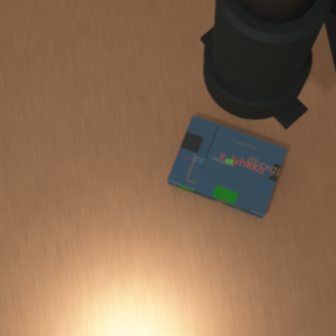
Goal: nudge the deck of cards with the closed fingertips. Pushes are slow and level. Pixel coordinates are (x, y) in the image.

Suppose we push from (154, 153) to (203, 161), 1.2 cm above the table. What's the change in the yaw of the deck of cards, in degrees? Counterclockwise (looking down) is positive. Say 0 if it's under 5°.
0
